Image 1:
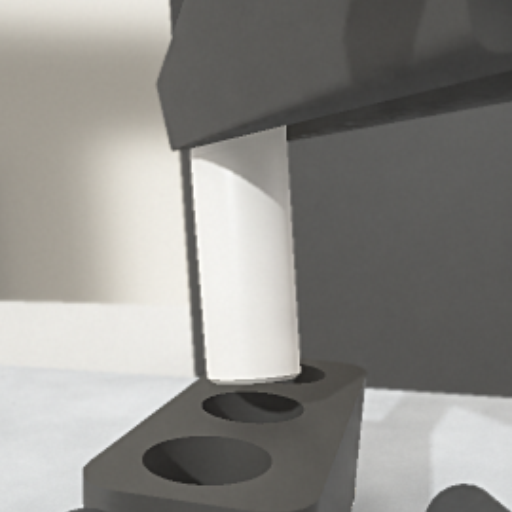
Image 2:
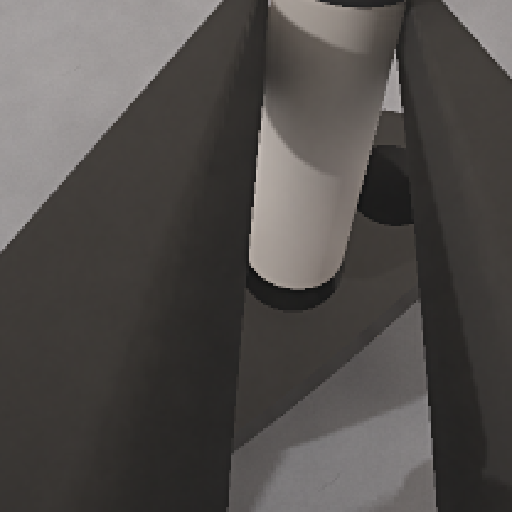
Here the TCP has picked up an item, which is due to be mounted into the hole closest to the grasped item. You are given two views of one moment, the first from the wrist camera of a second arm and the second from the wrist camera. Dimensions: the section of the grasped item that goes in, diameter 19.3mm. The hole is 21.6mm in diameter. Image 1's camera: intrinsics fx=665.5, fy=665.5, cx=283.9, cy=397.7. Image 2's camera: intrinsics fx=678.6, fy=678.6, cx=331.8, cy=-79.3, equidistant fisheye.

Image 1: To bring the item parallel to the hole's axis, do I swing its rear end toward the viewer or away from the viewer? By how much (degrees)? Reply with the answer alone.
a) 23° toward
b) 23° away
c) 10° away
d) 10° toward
d
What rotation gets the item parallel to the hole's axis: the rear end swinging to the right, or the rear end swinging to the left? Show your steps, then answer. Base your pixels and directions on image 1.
Tip at (254, 379)
30 mm back along its center line: (244, 231)
If it were straight, that would be at (261, 231)
The difference has a component of 17.6 px to the left
At about 5.04 px/mm, that's 17.6 / 5.04 = 3.5 mm
Its rear end leans asin(3.5 / 30) = 7° that way, so its tip points to the right
Final answer: Right
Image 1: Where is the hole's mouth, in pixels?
(253, 406)
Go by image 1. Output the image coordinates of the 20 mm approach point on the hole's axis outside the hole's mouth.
(257, 312)
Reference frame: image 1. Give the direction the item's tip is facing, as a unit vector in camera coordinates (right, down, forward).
[0.06, 0.99, 0.13]
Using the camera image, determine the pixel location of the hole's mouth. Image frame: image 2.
(290, 263)
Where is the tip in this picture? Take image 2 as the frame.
(294, 251)
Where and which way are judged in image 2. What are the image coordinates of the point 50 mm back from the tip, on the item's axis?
(327, 57)
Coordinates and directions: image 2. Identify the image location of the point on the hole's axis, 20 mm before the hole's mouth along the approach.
(301, 222)
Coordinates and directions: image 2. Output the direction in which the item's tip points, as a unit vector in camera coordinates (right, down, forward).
[-0.14, 0.89, 0.44]
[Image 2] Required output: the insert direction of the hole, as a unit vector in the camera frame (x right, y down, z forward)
[-0.15, 0.78, 0.61]
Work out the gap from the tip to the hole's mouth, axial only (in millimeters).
5.9 mm
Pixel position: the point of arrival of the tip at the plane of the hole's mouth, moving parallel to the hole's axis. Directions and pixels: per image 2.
(291, 263)
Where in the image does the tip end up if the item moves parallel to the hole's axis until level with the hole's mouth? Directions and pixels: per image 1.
(253, 406)
